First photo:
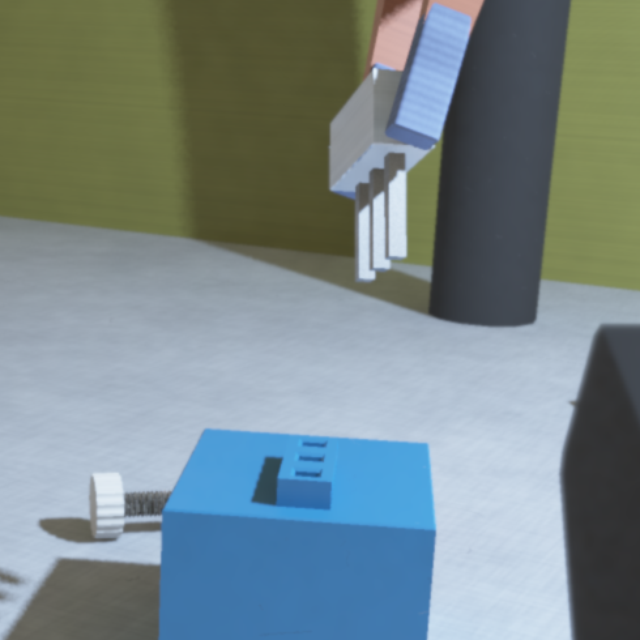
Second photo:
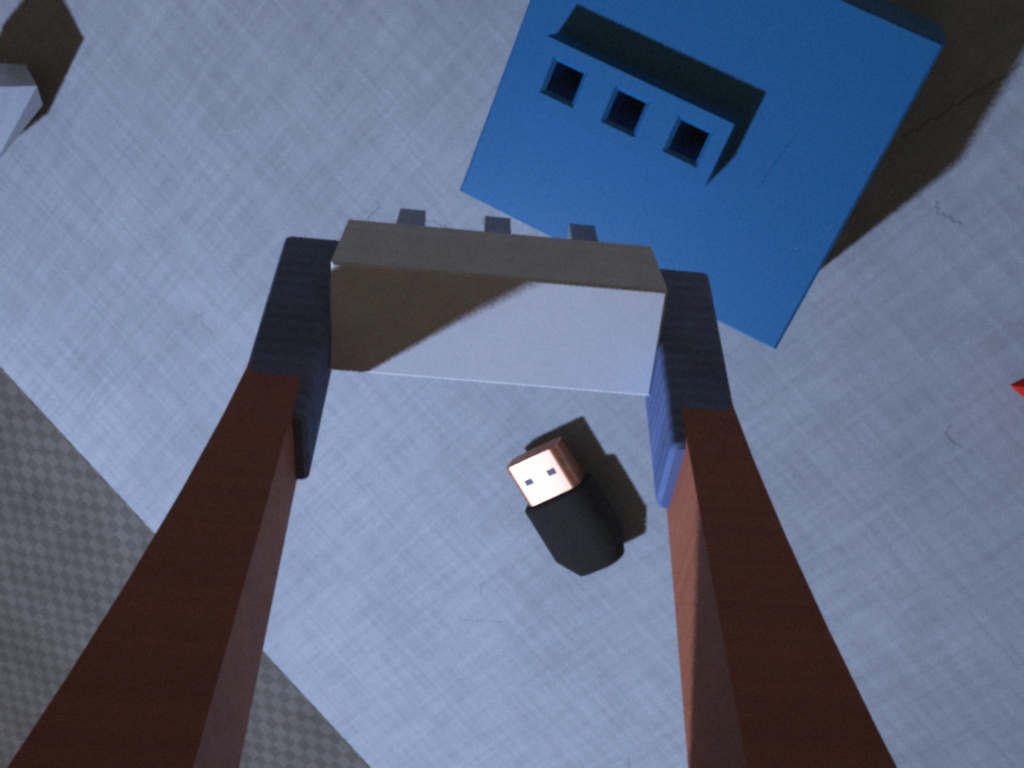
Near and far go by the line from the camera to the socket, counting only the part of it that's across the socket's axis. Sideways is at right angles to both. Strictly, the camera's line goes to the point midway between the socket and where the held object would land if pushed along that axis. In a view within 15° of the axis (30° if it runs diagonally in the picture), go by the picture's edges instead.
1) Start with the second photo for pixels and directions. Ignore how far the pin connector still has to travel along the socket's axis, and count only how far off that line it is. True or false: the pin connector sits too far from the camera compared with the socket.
True
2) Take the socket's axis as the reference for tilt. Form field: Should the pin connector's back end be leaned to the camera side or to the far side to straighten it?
The back end should be leaned 15° to the far side.
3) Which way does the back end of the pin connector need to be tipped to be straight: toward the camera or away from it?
The back end needs to be tipped away from the camera.
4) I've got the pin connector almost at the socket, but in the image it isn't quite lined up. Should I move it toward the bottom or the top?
top
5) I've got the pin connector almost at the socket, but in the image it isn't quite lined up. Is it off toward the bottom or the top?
bottom
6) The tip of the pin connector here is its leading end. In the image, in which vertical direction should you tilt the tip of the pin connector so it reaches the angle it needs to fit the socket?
Down
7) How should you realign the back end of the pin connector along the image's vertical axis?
Tilt it up
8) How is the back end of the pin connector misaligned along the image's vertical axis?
Tilted down
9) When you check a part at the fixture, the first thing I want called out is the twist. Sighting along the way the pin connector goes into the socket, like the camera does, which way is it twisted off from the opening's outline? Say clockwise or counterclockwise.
counterclockwise
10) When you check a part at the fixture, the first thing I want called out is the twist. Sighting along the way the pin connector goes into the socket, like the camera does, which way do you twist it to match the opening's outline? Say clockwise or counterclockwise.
clockwise
